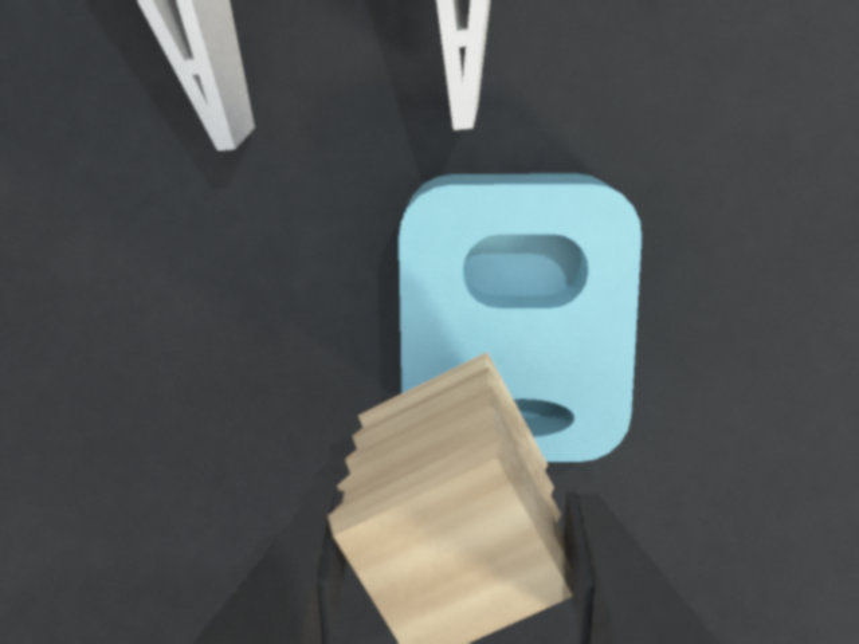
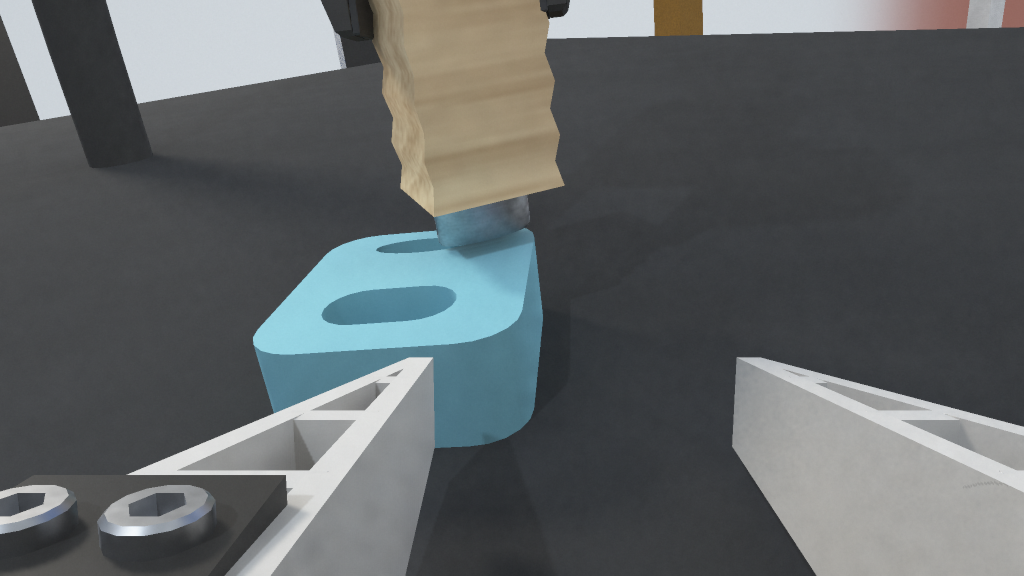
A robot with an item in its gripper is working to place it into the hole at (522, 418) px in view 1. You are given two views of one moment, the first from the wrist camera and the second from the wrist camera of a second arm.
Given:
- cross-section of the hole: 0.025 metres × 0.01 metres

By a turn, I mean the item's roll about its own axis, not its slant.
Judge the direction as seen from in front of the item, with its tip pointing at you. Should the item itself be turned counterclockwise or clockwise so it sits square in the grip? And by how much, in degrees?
28° counterclockwise

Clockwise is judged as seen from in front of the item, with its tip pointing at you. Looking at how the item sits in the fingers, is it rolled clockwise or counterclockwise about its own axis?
clockwise

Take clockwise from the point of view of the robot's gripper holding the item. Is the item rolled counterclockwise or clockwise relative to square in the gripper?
counterclockwise
